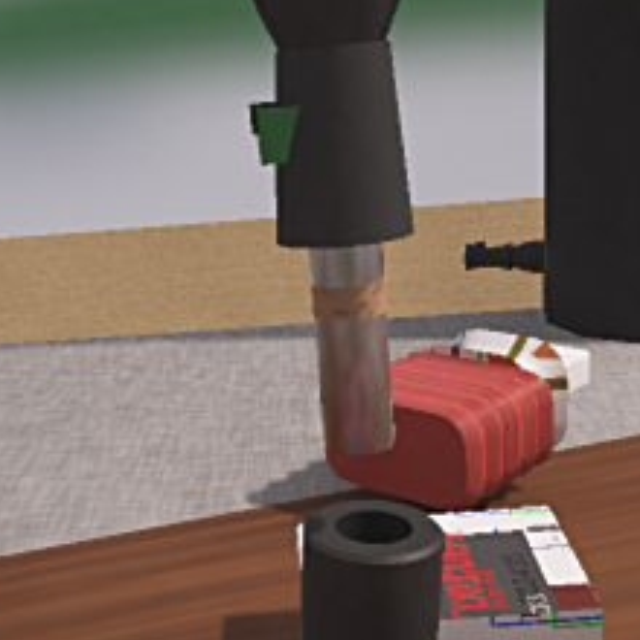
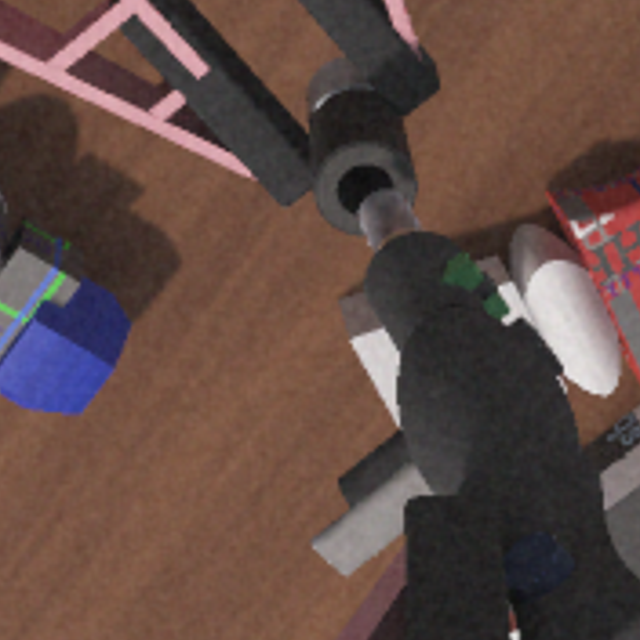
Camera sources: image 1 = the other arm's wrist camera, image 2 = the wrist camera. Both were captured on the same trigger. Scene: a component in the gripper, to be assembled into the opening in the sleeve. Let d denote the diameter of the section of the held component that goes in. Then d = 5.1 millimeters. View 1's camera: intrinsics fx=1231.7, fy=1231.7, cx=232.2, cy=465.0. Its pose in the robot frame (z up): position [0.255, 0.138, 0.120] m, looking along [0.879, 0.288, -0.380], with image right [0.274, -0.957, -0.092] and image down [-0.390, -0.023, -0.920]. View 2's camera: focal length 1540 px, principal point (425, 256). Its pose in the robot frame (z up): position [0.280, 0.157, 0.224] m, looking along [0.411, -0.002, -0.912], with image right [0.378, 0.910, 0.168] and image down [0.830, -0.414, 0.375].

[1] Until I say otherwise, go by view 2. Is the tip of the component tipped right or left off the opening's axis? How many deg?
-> 7 degrees left
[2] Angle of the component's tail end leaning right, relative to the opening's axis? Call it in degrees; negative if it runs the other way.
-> 7
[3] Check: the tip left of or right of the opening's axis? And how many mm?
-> 1.4 mm right
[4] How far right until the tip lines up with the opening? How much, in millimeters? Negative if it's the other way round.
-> -1.4
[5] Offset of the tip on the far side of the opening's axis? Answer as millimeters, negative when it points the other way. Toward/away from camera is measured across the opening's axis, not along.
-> -0.1
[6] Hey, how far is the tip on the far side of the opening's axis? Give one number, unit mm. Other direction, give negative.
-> -0.1
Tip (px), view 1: (359, 445)
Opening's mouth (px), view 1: (373, 526)
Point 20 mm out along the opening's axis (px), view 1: (386, 258)
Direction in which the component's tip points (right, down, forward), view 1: [0.10, 0.95, 0.31]
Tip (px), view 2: (383, 212)
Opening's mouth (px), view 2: (366, 190)
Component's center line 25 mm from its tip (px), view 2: (442, 332)
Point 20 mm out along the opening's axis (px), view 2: (379, 279)
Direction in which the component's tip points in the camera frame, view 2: [-0.22, -0.42, 0.88]
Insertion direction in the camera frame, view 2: [-0.10, -0.43, 0.90]
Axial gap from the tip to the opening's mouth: 6.2 mm
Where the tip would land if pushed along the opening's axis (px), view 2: (379, 187)
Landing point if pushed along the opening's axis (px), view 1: (355, 523)
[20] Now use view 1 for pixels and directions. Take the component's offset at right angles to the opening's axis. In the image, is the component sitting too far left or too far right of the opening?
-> Left
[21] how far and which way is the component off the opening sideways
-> 1.3 mm left
